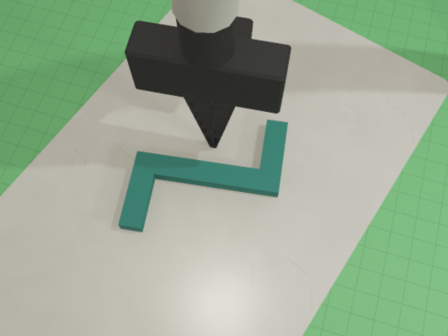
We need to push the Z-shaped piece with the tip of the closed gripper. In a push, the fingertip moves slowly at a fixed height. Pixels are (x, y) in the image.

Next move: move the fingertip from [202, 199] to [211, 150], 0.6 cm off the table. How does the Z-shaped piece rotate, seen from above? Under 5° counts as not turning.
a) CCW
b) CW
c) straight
c
